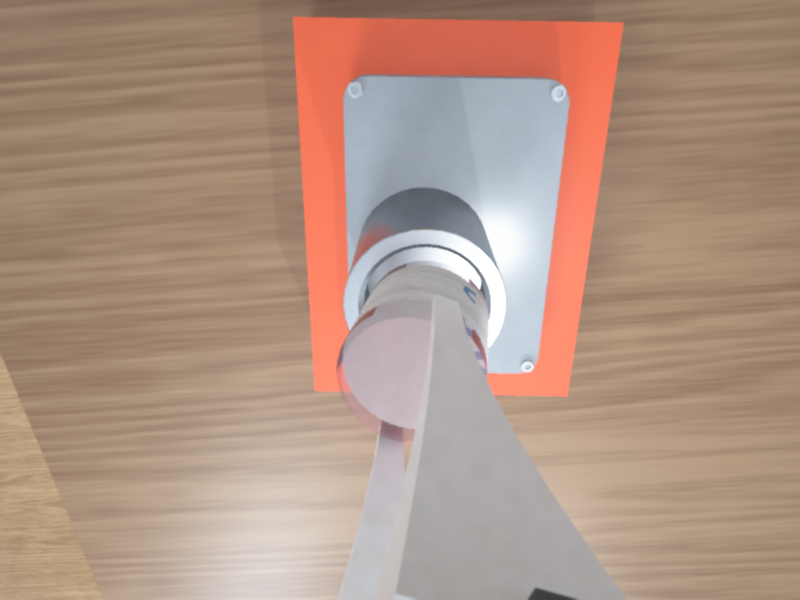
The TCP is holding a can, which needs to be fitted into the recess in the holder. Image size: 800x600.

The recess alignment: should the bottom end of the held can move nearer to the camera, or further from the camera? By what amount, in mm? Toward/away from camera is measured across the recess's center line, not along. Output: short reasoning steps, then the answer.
Leading end at (427, 317), recess at (424, 307)
Gap along the axis ≈ 7.2 mm
Pushed straight in, it lands at (427, 309)
Its miss has a component of 1.8 px further from the camera
Scale that way ≈ 2.36 px/mm
Offset = 1.8 / 2.36 = 0.8 mm
Final answer: nearer, 0.8 mm

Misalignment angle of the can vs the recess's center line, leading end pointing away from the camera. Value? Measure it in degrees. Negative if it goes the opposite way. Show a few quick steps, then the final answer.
If it were straight, the can would be seen about 26° from end-on
It's seen about 23° from end-on
Its tail end leans 26 - 23 = 3° nearer to the camera, so its leading end points further from the camera
Final answer: 3

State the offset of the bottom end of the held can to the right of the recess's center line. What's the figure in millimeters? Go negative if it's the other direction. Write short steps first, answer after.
Leading end at (427, 317), recess at (424, 307)
Gap along the axis ≈ 7.2 mm
Pushed straight in, it lands at (427, 309)
Its miss has a component of 2.7 px to the right
Scale that way ≈ 2.61 px/mm
Offset = 2.7 / 2.61 = 1.0 mm
Final answer: 1.0

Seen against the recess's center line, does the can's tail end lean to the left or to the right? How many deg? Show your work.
Leading end at (427, 317)
30 mm back along its center line: (417, 352)
If it were straight, that would be at (429, 357)
The difference has a component of 11.4 px to the left
At about 3.07 px/mm, that's 11.4 / 3.07 = 3.7 mm
Its tail end leans asin(3.7 / 30) = 7° that way, so its leading end points to the right
Final answer: left, 7°

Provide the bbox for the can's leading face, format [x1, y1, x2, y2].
[373, 264, 483, 366]

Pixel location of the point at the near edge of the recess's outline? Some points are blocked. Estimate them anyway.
(422, 249)

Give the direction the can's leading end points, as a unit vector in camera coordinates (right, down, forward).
[0.14, -0.36, 0.92]
